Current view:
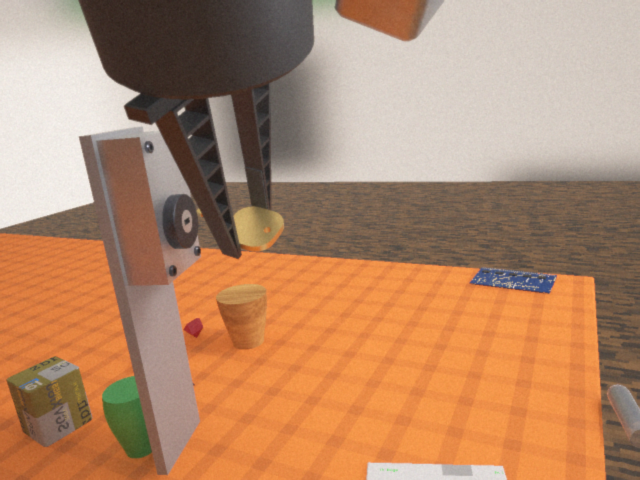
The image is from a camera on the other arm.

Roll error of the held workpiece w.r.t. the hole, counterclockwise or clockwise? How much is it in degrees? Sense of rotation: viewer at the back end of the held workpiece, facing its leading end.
Hard to tell from this view: somewhere between 8° clockwise and 32° counterclockwise. I'd look again from closer, or from another side.
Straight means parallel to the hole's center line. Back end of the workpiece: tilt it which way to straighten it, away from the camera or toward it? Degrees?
Away from the camera, 11°
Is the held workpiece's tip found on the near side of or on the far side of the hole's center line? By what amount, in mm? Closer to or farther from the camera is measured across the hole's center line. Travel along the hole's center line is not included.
1.5 mm to the near side
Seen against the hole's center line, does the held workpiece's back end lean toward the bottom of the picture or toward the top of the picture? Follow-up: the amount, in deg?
17° down
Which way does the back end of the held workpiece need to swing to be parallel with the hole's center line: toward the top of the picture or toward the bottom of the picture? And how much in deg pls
17° up
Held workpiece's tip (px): (197, 211)
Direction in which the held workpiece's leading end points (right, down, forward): [-0.91, -0.27, 0.33]
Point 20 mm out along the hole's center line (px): (222, 219)
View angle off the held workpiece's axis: 57°
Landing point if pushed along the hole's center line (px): (185, 212)
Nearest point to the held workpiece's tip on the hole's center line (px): (199, 220)
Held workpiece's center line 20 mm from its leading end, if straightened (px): (233, 209)
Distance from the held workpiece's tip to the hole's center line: 5.1 mm
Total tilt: 20°
